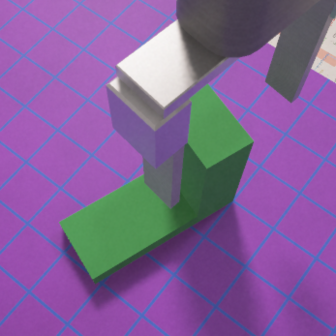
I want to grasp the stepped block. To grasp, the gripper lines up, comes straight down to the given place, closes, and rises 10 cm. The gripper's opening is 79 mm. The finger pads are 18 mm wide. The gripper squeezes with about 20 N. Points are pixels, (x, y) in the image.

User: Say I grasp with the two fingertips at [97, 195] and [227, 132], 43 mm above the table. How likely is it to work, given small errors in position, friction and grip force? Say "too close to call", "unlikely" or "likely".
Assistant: likely
